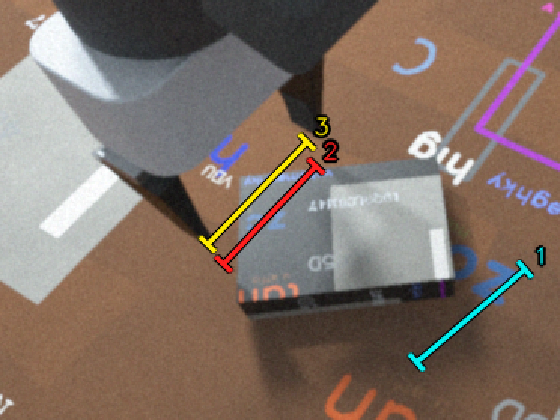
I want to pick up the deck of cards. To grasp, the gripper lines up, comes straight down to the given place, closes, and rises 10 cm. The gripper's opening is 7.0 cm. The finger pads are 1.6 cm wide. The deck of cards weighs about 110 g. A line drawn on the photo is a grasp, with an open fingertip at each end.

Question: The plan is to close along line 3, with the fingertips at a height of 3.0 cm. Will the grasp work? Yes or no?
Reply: No
